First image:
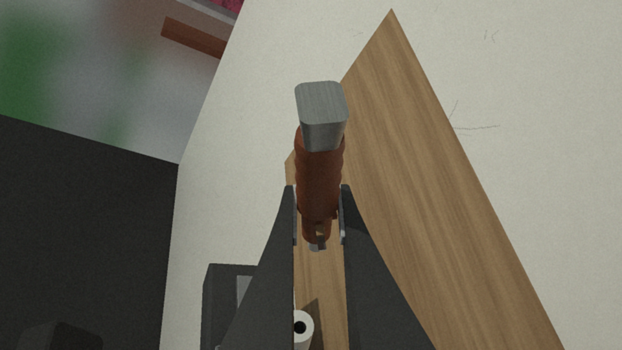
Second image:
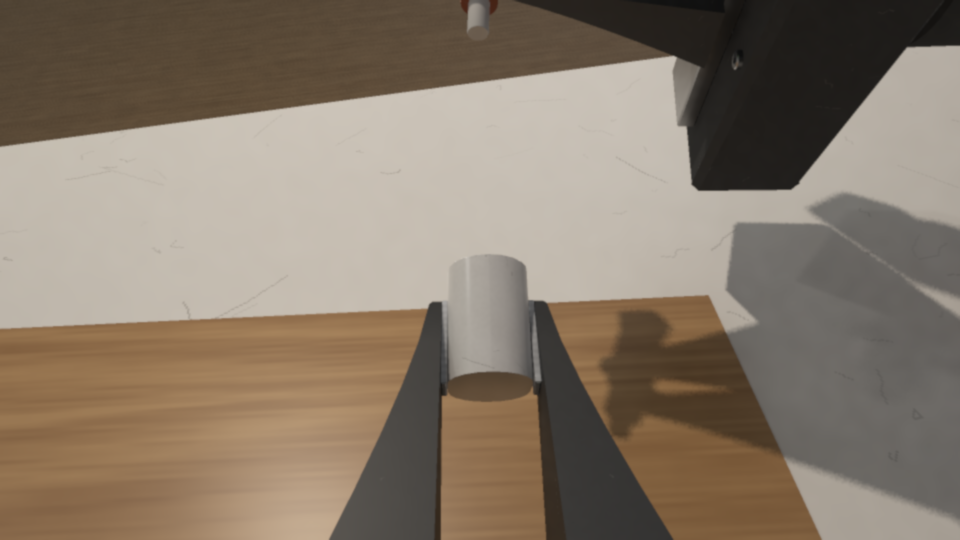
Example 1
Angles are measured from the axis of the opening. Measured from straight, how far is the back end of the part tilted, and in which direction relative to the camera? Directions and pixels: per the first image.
5°, toward the camera
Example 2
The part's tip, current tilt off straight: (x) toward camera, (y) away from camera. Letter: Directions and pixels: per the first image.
y
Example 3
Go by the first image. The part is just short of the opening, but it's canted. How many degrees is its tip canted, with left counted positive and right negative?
-4°
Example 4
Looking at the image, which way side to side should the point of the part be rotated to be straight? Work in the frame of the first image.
Left
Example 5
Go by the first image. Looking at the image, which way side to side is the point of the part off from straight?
Right
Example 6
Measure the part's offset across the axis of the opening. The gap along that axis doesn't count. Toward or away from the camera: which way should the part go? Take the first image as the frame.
Toward the camera
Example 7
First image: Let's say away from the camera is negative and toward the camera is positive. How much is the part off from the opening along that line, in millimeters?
-1 mm
